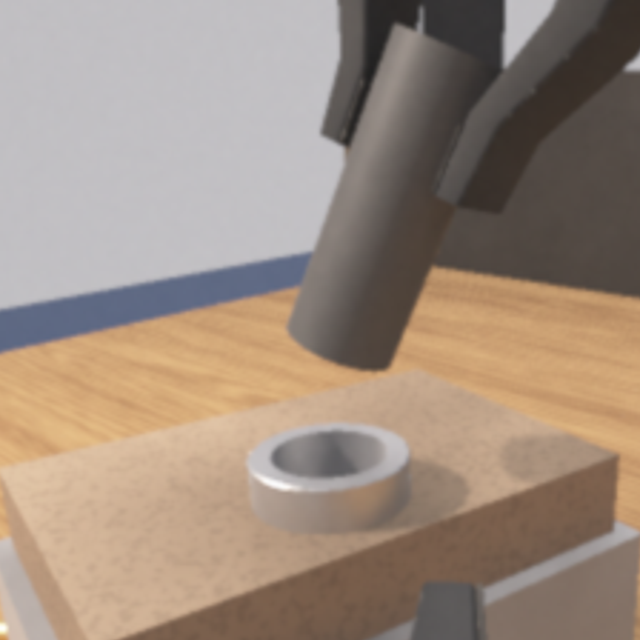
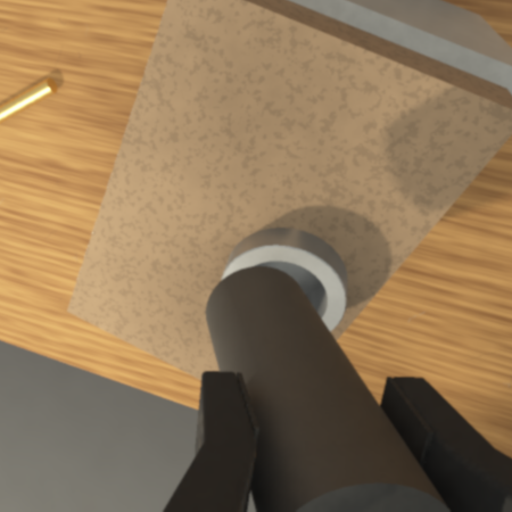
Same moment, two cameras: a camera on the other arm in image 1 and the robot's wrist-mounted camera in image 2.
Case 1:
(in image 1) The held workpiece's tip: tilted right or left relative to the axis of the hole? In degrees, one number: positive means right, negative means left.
-22

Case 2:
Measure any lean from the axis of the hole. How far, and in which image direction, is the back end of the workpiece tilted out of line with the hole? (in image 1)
22° to the right

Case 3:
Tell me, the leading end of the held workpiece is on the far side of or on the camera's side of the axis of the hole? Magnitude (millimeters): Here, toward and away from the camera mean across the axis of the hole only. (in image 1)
far side, 12.6 mm

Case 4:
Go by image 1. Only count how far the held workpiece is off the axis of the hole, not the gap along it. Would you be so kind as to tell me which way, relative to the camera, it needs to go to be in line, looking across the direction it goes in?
Toward the camera

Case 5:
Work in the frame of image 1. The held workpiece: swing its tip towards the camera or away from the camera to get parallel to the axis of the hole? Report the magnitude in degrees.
towards, 5°

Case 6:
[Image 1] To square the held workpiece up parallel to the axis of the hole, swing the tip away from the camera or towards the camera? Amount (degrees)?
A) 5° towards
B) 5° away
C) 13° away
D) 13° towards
A

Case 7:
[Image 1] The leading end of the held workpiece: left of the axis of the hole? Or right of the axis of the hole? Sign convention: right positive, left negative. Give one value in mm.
3.9

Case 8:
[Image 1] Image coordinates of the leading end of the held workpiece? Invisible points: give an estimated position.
[339, 344]

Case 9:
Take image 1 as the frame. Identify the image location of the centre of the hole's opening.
[329, 452]

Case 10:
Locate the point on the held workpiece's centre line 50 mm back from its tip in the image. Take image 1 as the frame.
[413, 153]

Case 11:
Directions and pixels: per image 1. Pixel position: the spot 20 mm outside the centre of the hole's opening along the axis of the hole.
[325, 375]

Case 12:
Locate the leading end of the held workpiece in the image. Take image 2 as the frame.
[255, 311]

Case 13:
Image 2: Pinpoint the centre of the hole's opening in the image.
[280, 297]

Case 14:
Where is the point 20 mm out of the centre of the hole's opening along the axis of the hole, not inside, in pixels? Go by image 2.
[272, 338]

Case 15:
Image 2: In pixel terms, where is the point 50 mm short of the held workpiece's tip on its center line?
[312, 439]

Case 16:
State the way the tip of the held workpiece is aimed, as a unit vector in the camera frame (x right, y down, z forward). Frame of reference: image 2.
[0.02, -0.36, 0.93]

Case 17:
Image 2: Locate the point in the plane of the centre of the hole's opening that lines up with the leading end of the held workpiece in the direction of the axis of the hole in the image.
[267, 264]

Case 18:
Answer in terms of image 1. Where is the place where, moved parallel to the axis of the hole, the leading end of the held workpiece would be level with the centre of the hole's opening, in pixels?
[344, 432]

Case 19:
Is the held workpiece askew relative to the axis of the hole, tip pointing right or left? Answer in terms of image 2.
left
